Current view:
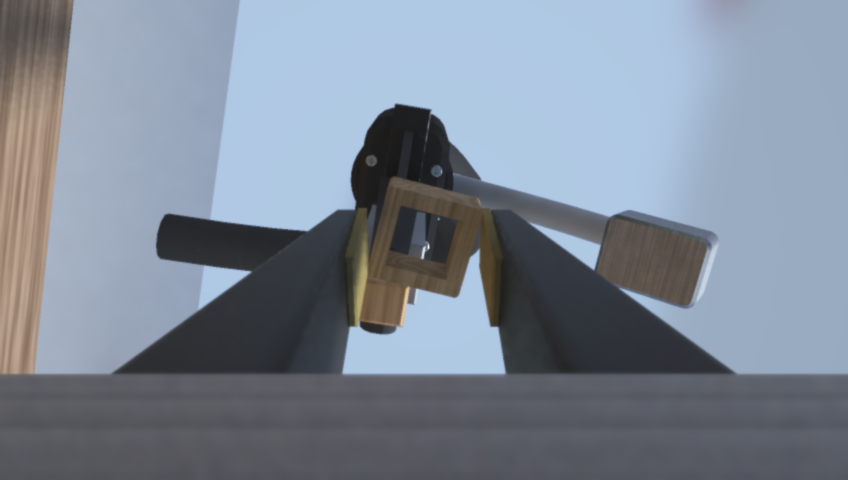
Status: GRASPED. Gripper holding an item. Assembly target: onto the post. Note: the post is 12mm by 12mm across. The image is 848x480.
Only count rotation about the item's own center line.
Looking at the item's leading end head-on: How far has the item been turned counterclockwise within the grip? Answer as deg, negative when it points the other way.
+14.6
